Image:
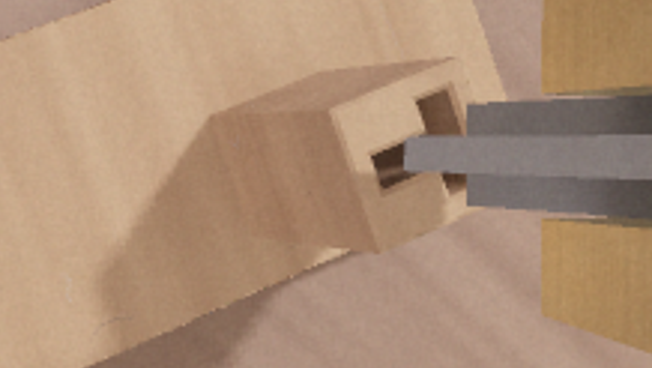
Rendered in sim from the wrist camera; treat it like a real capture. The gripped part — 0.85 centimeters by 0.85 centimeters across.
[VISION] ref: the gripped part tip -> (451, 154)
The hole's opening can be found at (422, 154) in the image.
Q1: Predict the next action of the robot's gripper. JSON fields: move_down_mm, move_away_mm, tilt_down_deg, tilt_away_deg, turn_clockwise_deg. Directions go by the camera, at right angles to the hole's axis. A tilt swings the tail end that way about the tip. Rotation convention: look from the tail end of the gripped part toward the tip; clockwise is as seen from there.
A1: {"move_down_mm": 0.0, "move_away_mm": 0.0, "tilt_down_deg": 0, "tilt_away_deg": 0, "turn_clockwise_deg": -22}
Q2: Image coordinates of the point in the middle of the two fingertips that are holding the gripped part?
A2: (607, 156)
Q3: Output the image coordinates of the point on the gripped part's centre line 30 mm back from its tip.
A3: (644, 157)
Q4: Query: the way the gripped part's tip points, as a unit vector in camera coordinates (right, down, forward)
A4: [-0.36, 0.02, 0.93]
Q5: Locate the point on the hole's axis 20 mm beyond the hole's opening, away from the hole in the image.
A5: (533, 155)
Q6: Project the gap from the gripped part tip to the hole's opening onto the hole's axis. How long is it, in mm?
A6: 5.8 mm
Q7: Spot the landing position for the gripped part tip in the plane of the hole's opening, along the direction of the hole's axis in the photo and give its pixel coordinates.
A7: (422, 154)
